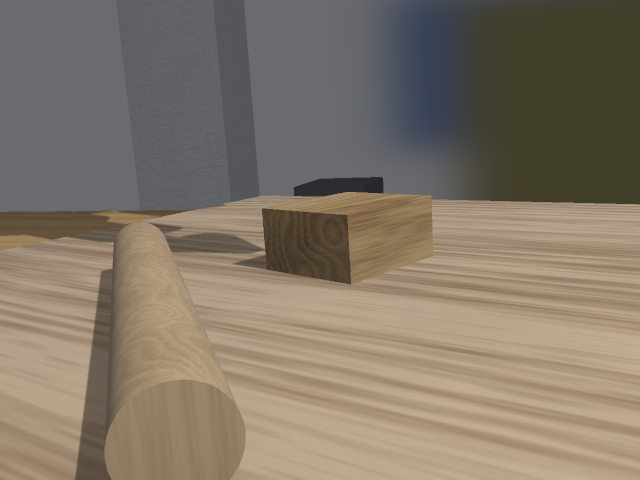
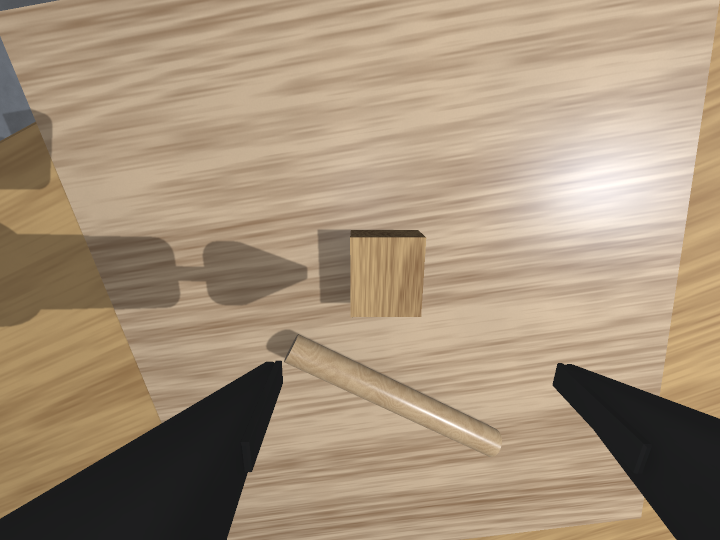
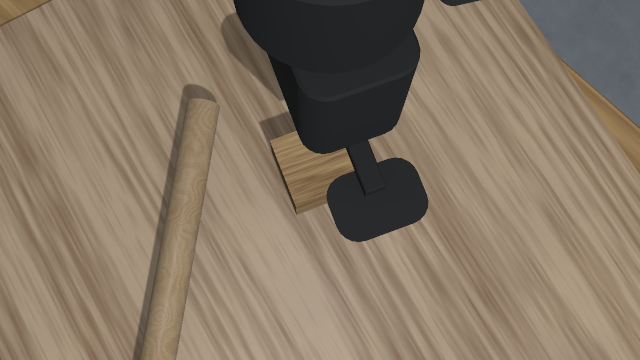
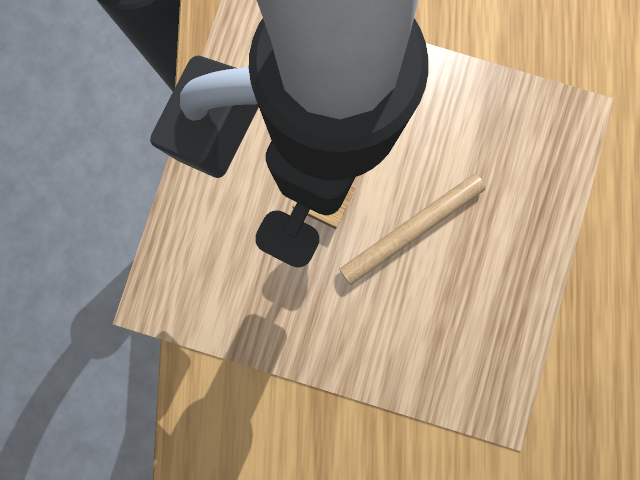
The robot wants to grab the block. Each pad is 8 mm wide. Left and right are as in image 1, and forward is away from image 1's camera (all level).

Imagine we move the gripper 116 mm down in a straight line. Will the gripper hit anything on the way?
Yes
